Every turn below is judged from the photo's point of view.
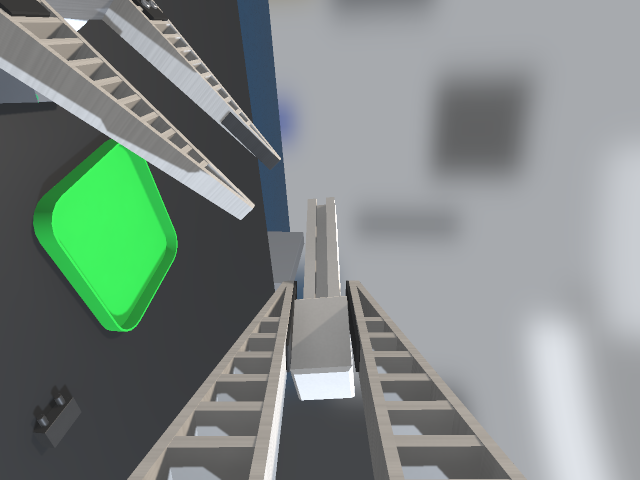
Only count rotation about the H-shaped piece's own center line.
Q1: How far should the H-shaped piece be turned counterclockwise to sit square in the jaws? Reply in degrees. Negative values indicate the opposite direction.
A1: -7
